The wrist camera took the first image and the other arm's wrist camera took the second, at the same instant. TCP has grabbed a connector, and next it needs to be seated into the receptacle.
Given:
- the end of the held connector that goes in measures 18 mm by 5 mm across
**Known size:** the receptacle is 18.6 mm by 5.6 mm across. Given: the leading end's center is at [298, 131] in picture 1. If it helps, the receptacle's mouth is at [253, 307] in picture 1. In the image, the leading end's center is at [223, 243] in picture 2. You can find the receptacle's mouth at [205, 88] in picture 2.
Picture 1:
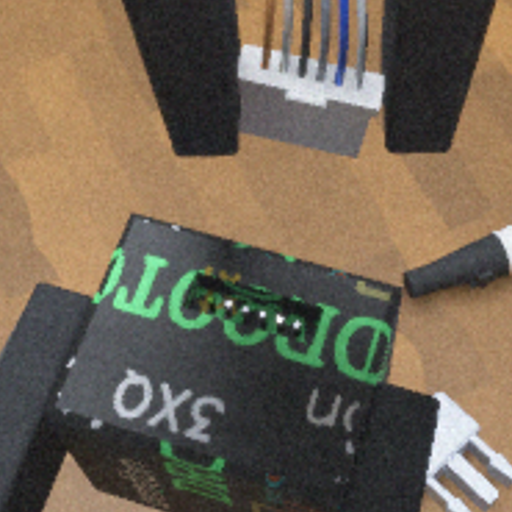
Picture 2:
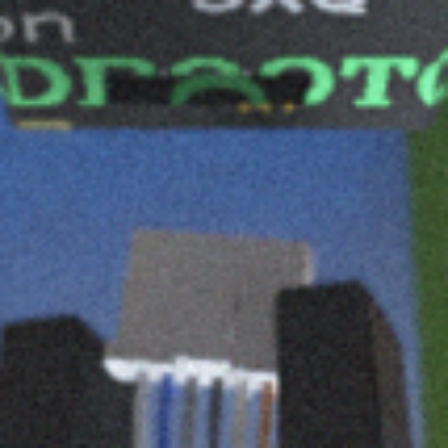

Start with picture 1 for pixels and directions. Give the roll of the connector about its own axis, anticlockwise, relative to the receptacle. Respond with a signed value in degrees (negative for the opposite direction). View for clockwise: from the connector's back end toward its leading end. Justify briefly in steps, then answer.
Across its leading end, its midline runs from [237, 117] to [359, 145]
Matched to the receptacle, that would run from [239, 111] to [358, 151]
So it's rolled about 7° anticlockwise
=> 7
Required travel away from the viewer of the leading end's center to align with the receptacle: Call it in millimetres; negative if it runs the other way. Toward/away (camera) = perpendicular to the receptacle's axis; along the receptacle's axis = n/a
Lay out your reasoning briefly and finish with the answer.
Picture 1: leading end at [298, 131], receptacle at [253, 307]
Picture 2: leading end at [223, 243], receptacle at [205, 88]
Let g be the gap along the axis, d the offset away from picture 1's camera, and s the offset to the right in picture 1
s ≈ 8.2 mm
In picture 1 it looks 23.9 mm out along the axis: 0.39 g + 0.92 d - 0.06 s = 23.9
In picture 2 it looks 15.8 mm out along the axis: 0.88 g + 0.45 d + 0.18 s = 15.8
Solving: g = 3.5 mm, d = 25.0 mm
=> -25.0
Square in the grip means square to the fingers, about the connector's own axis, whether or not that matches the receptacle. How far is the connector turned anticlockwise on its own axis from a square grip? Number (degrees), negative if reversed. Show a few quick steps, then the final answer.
Across its leading end, its midline runs from [237, 117] to [359, 145]
Square in the fingers, that would run from [236, 128] to [360, 134]
So it's rolled about 11° clockwise
=> -11
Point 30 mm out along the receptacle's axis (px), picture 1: [239, 203]
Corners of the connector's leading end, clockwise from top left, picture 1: [241, 103], [362, 130], [357, 159], [234, 132]
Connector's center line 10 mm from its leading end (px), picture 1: [307, 93]
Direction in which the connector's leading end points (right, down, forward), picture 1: [-0.12, 0.47, 0.87]
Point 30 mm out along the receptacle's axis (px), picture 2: [203, 413]
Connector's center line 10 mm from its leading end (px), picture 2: [211, 336]
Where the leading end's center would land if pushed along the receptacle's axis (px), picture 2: [223, 212]
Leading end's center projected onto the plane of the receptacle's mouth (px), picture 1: [299, 144]
